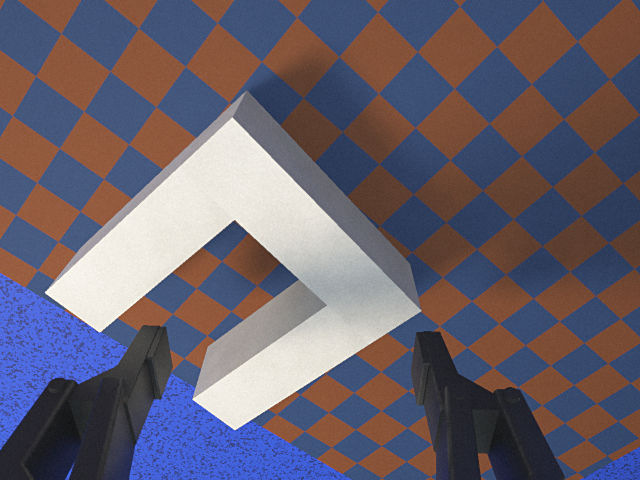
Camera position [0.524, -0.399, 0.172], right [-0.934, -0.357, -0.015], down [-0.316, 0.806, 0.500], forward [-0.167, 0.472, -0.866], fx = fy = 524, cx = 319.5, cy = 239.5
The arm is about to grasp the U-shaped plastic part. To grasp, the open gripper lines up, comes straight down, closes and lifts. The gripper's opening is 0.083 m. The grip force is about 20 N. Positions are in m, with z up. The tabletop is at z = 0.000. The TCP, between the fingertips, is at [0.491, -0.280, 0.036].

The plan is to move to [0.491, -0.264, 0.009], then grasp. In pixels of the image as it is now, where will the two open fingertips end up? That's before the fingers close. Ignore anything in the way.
[179, 330] and [387, 335]

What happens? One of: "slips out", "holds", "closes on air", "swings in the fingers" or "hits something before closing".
holds

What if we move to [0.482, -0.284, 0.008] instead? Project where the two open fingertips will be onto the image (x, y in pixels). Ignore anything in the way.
[214, 299] and [429, 303]

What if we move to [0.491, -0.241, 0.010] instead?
[165, 370] and [363, 374]

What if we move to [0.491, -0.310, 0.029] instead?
[195, 267] and [450, 272]

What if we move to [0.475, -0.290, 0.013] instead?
[234, 299] and [455, 304]

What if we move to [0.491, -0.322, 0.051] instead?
[188, 279] and [486, 285]

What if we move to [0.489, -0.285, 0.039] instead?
[178, 344] and [427, 349]

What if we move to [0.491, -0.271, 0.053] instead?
[149, 403] and [407, 408]
